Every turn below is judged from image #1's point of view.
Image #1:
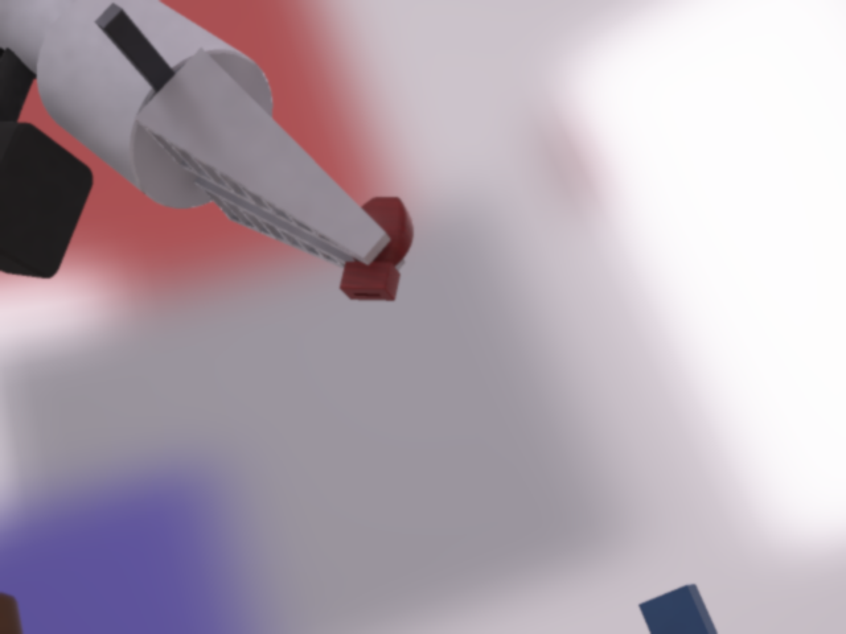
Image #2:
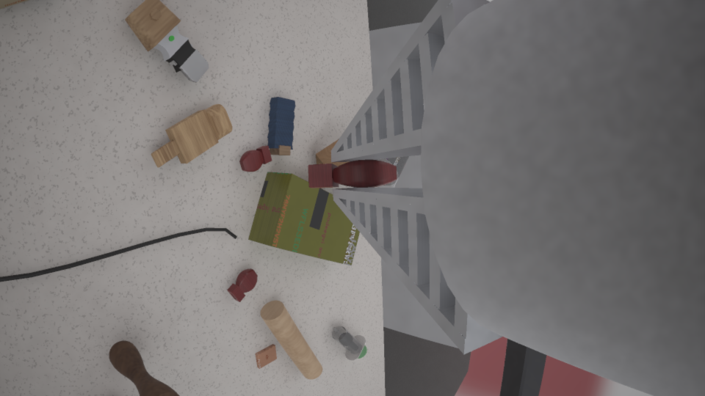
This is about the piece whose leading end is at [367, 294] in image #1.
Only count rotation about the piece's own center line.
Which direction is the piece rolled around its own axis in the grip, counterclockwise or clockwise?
Counterclockwise
